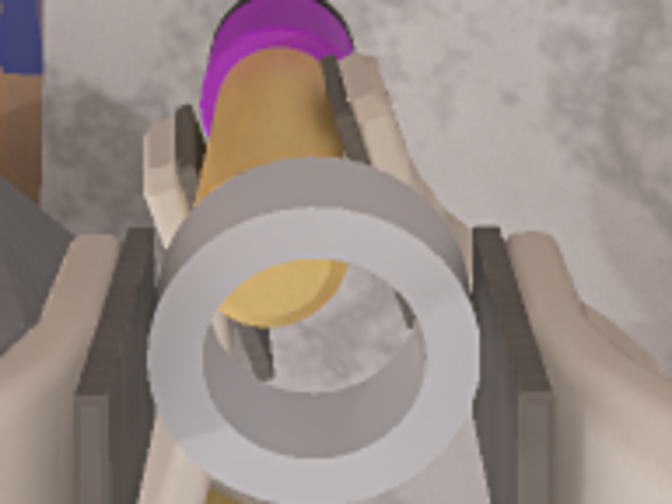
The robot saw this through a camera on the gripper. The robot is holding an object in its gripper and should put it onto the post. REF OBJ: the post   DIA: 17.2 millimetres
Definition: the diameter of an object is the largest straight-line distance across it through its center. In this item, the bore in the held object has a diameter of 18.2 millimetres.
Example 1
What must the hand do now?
Swing the object's rear end 9° to the near side, pivoting on its leading end. Move the object 4 mm left and 7 mm to the far side. Then push it straight on.
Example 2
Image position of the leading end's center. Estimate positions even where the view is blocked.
[313, 299]
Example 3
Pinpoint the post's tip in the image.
[268, 254]
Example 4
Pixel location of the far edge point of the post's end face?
[266, 316]
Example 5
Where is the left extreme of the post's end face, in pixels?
[205, 252]
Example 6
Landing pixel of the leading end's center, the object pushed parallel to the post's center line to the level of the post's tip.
[313, 187]
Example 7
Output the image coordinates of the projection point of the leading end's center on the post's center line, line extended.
[259, 380]
